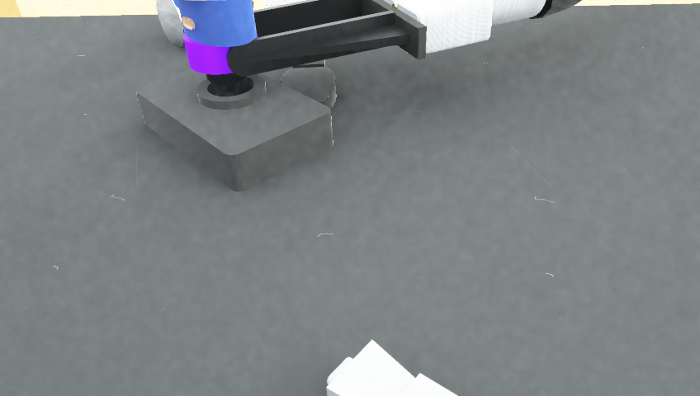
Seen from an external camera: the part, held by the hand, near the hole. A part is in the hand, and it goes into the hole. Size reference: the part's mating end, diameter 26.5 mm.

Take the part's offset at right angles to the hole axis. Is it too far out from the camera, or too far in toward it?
Too far out from the camera, 3.0 mm.
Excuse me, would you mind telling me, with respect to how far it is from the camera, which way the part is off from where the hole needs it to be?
Too far from the camera
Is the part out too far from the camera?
Yes
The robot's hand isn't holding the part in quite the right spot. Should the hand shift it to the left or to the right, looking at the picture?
It should shift it to the right.
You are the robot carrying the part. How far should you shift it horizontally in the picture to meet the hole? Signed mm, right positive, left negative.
+0.9 mm
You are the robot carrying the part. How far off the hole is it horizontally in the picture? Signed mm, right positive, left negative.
-0.9 mm
